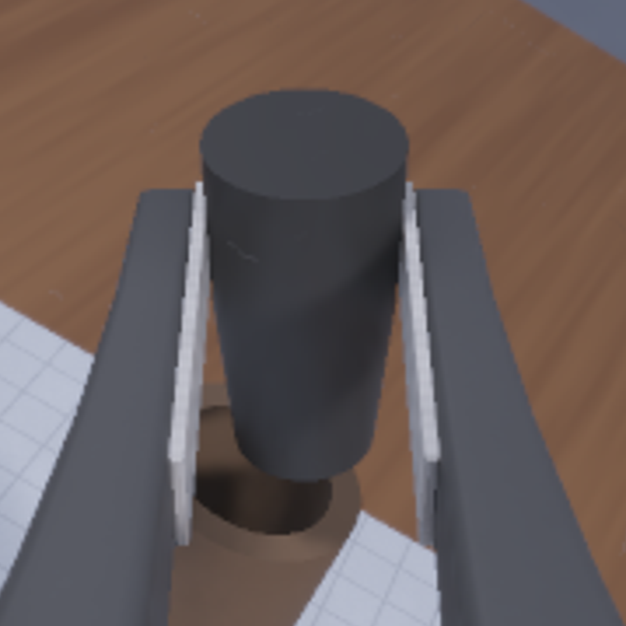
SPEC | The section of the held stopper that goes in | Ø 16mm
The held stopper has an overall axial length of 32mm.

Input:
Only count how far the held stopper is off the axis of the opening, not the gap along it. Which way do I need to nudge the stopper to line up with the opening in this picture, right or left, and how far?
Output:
Left, 2.6 mm
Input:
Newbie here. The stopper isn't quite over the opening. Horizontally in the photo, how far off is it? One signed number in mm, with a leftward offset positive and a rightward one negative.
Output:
-2.6 mm
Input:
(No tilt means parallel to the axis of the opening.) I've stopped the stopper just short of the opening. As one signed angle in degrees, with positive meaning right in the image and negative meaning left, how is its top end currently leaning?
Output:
-21°
